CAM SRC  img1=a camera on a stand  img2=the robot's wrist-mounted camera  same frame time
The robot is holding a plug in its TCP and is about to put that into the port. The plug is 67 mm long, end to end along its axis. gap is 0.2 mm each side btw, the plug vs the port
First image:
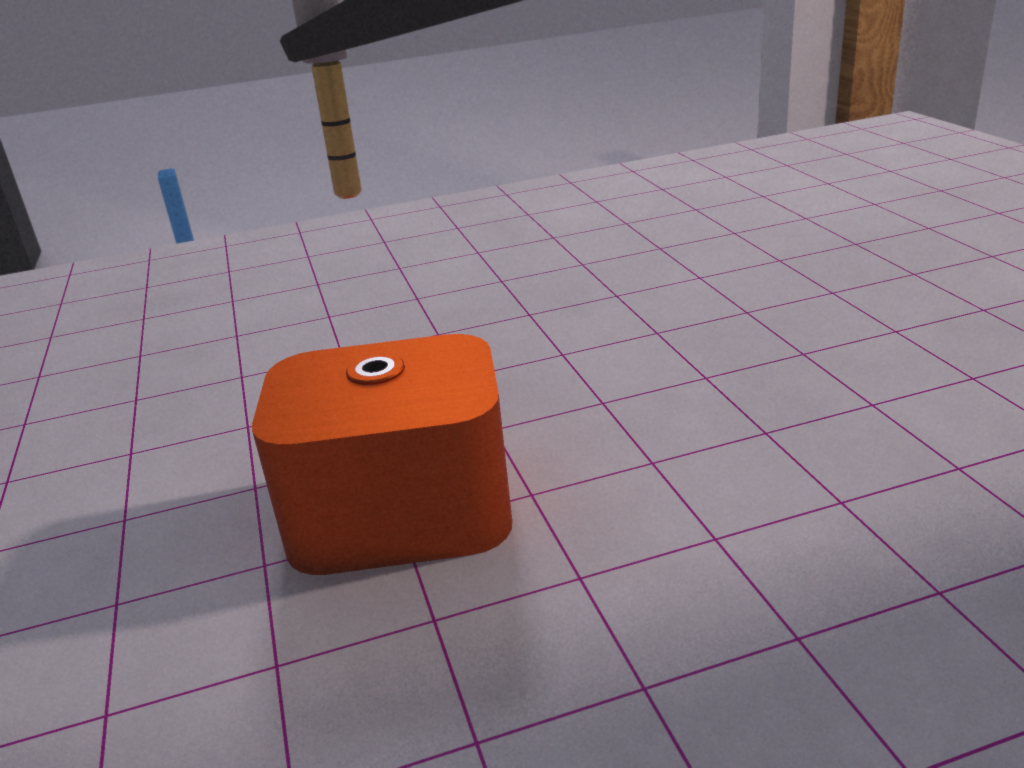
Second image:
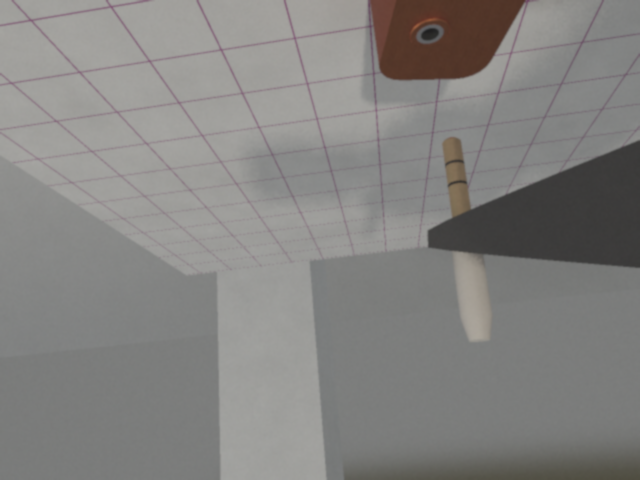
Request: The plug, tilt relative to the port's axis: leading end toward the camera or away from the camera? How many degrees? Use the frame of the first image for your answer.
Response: 2 deg toward

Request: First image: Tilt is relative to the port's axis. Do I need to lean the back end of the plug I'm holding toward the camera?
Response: Yes.

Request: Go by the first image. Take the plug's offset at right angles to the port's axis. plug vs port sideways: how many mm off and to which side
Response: 1.1 mm, right

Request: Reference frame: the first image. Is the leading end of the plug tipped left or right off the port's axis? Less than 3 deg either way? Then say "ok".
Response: ok

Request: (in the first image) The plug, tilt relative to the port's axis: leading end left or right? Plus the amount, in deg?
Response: 1 deg left
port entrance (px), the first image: [374, 366]
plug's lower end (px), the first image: [348, 196]
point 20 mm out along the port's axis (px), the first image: [361, 294]
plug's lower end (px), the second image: [451, 140]
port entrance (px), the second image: [429, 34]
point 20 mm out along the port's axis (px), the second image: [438, 80]
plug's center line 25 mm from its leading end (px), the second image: [460, 208]
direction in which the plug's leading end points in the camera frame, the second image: [-0.05, -0.94, 0.33]
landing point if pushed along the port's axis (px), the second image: [431, 32]
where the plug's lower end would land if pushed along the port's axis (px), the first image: [379, 366]
